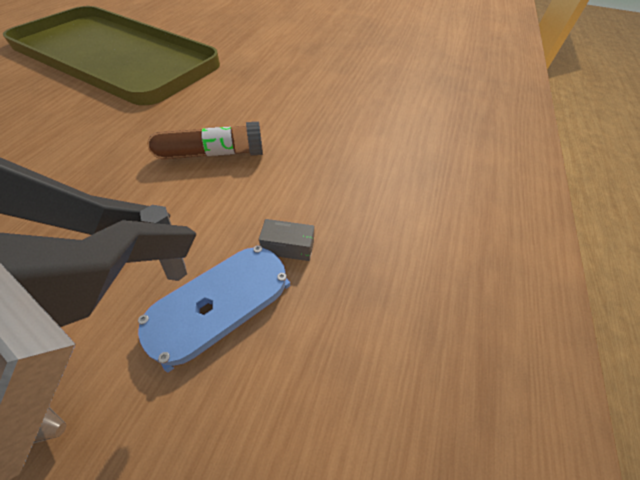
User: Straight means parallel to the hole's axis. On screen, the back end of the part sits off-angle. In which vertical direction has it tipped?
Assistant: Up
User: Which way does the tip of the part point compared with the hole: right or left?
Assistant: Left
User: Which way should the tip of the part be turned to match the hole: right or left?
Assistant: Right
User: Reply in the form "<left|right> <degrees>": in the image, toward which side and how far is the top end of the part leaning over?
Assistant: right 5.4
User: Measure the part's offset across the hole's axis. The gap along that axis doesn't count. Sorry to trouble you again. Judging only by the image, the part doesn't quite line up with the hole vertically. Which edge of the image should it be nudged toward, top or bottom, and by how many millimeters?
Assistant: Top, 3.6 mm
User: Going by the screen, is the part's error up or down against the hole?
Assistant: The error is down on the screen.
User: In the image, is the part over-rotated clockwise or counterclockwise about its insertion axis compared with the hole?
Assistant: counterclockwise
